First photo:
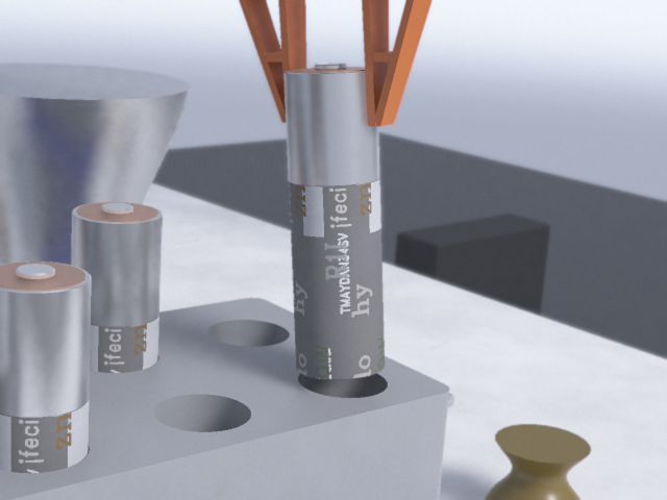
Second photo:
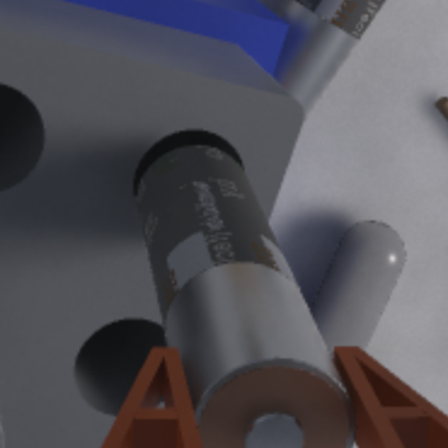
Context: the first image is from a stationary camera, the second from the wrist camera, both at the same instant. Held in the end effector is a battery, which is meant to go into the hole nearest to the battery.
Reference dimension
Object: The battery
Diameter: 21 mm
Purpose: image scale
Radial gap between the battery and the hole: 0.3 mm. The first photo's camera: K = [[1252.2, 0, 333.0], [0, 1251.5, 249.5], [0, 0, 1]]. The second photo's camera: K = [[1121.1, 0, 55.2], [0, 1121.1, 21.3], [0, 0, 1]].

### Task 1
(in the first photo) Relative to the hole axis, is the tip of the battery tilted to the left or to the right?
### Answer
Right

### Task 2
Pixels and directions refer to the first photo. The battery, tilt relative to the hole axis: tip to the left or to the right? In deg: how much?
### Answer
Right, 6 deg

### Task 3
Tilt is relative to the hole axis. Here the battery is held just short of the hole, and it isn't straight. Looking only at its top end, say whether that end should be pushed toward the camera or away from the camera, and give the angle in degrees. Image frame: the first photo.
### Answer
Toward the camera, 3°

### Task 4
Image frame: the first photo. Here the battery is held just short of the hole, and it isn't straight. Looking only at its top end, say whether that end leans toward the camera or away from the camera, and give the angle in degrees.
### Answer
Away from the camera, 3°

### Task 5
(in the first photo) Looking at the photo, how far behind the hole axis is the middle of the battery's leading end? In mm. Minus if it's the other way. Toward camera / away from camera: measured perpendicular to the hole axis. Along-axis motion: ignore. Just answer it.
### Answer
-1.0
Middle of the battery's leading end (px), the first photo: [340, 367]
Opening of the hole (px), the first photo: [342, 381]
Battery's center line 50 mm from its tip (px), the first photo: [333, 157]
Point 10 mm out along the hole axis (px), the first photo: [345, 341]
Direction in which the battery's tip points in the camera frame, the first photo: [0.03, 0.98, 0.20]
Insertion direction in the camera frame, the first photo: [-0.07, 0.96, 0.26]
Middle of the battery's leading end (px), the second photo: [193, 197]
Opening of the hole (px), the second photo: [189, 183]
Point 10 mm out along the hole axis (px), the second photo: [203, 205]
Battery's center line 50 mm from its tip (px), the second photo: [243, 346]
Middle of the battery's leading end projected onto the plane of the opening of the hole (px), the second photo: [188, 189]
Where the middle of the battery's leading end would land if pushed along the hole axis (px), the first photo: [339, 382]
